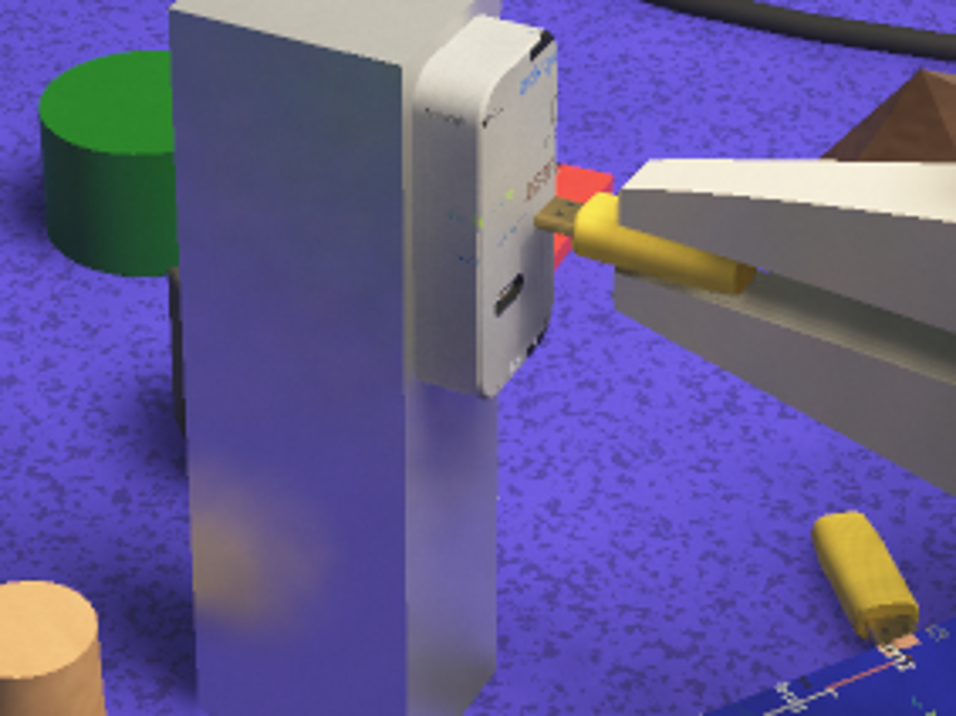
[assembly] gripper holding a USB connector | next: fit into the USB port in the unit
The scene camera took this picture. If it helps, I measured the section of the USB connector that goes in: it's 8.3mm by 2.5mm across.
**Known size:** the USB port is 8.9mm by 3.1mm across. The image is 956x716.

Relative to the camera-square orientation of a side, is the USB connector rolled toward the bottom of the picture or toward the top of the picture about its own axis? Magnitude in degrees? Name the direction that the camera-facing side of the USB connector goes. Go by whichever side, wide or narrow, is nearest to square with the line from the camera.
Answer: Hard to tell from this view: probably between 7° down and 36° down. I'd look again from closer, or from another side.
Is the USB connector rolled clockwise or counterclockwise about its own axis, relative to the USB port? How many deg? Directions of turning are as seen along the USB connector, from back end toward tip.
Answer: Unclear from this view: somewhere between 7° clockwise and 22° counterclockwise. A closer look or another angle would help.
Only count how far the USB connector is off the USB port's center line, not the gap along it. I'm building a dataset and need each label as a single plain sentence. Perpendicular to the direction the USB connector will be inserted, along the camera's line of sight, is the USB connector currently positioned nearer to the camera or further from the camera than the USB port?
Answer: It is positioned further from the camera.
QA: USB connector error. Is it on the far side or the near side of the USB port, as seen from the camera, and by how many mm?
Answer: Far side, 2.1 mm
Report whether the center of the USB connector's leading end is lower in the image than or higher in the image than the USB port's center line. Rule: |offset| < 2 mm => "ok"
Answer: Higher
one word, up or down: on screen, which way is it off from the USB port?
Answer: up
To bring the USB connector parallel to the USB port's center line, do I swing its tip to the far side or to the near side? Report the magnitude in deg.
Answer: 0°
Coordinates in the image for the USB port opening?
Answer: (509, 294)
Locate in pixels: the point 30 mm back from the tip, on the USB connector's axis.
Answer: (730, 262)
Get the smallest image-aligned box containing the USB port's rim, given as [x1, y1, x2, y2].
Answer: [496, 275, 521, 314]
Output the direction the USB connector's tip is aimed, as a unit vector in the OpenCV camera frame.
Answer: [-0.87, -0.18, 0.45]
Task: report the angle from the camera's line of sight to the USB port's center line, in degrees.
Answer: 69°
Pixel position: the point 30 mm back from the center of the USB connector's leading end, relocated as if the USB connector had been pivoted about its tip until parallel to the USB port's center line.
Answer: (730, 261)
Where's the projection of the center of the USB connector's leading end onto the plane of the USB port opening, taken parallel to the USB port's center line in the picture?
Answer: (536, 209)
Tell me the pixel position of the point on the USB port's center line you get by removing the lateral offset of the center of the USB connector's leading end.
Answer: (517, 296)
